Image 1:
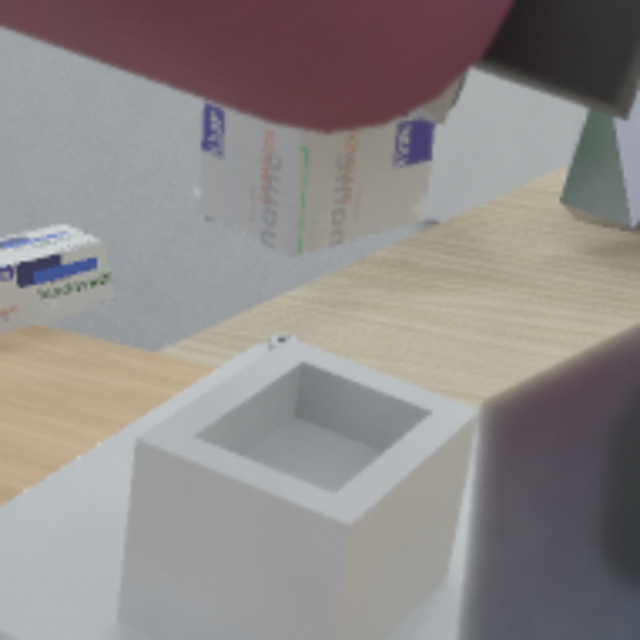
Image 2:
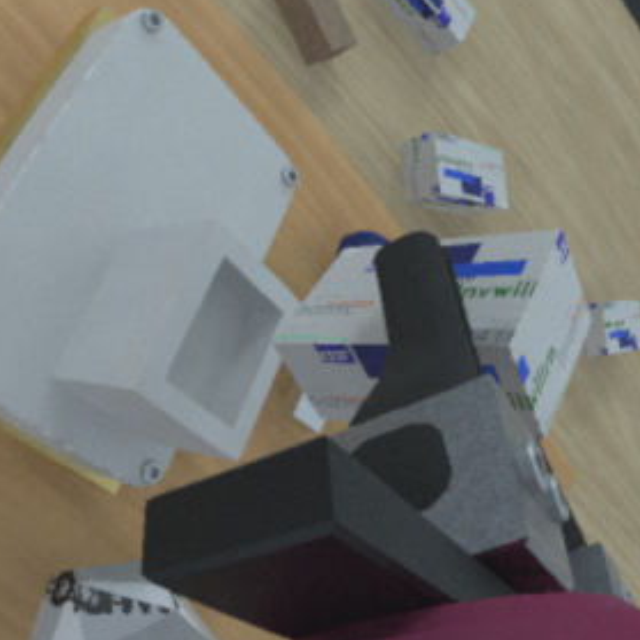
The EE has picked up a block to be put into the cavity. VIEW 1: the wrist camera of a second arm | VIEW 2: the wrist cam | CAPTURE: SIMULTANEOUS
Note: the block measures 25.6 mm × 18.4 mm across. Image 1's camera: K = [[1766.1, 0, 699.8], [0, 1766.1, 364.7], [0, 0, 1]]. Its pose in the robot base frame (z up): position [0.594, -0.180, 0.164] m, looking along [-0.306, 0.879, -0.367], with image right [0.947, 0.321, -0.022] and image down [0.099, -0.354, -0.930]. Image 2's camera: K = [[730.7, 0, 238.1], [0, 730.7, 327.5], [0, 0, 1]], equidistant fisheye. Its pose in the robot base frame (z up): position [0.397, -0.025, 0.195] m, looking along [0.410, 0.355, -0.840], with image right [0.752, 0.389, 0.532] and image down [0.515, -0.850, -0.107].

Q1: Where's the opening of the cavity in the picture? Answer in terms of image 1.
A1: (317, 423)
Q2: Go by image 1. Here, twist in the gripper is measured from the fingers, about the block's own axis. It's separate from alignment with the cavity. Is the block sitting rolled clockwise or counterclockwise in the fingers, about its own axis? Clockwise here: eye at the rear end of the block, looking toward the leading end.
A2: clockwise
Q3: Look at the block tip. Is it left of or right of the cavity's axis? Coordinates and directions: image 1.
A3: left
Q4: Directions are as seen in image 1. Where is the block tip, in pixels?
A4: (314, 216)
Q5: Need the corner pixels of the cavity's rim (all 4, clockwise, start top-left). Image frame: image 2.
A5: (224, 255), (283, 313), (232, 429), (164, 378)
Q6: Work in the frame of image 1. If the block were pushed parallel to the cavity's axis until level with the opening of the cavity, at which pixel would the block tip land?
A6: (286, 408)
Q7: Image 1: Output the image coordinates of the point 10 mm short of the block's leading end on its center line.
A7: (319, 149)
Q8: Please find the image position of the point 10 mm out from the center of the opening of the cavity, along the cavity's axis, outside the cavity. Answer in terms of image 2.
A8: (262, 345)
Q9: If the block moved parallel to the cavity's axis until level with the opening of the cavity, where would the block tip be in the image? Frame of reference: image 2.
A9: (213, 326)
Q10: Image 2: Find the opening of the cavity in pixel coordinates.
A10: (228, 343)
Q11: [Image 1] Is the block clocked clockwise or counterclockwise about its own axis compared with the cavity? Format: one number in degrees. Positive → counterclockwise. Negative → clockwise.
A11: -16.3
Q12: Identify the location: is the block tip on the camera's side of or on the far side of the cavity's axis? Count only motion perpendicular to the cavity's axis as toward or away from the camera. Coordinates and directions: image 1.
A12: far side
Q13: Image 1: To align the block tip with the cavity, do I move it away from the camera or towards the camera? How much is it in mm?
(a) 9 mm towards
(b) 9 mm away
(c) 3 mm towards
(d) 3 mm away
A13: c
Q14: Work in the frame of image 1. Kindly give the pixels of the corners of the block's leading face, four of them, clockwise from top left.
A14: (198, 212), (334, 179), (424, 220), (291, 258)
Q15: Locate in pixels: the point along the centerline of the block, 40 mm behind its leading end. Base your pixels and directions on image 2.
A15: (536, 331)
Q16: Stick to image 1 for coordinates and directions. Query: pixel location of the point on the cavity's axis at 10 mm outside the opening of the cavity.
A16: (327, 364)
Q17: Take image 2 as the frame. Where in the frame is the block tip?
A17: (332, 332)
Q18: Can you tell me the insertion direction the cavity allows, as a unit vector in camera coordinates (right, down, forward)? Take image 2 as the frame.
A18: [-0.71, -0.03, 0.70]
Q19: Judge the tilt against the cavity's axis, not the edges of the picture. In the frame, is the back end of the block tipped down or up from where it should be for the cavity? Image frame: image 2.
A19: up
